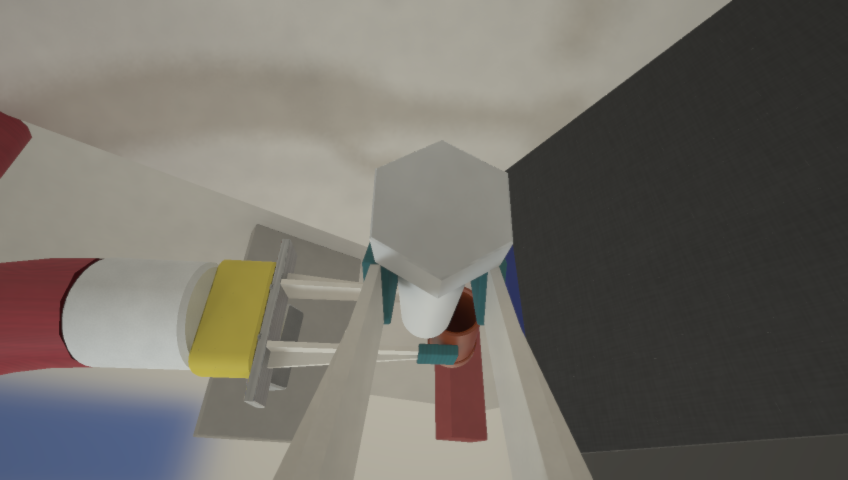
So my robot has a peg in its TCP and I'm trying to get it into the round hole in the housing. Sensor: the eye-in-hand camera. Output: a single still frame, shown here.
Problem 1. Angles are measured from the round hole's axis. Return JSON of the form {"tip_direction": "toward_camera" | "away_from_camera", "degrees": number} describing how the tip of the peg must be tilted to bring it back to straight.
{"tip_direction": "toward_camera", "degrees": 8}
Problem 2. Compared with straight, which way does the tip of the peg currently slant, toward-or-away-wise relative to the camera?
Away from the camera
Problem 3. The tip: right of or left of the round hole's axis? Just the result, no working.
left
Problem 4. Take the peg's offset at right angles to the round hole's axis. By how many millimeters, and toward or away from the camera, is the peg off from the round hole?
16 mm toward the camera.
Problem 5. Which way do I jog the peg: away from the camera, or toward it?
away
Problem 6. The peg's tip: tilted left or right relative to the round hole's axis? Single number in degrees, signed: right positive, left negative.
-3
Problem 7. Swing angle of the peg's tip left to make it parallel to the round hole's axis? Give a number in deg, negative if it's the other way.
-3
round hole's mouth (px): (455,309)
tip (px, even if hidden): (426,313)
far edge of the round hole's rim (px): (456,289)
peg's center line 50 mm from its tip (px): (430,286)
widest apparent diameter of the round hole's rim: 45 px
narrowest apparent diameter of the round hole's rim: 42 px
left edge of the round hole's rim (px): (433,308)
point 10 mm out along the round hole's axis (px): (456,303)
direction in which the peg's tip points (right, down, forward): [-0.04, 0.39, 0.92]
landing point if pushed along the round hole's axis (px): (426,332)
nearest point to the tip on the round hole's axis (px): (458,289)
